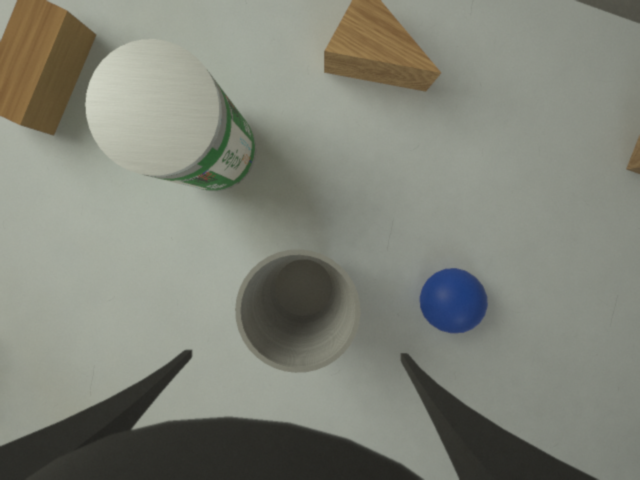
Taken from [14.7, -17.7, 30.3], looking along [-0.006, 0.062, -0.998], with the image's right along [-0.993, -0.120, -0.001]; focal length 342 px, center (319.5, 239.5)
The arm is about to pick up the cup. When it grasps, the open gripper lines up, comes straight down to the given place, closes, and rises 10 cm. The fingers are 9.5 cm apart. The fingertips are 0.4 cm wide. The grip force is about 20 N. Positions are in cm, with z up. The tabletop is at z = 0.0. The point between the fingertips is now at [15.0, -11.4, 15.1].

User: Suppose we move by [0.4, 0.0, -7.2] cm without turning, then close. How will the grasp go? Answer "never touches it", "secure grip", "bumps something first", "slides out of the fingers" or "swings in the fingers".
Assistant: secure grip

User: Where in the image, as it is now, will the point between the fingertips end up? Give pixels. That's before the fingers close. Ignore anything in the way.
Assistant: [297, 310]

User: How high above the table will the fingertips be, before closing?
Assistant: 7.8 cm
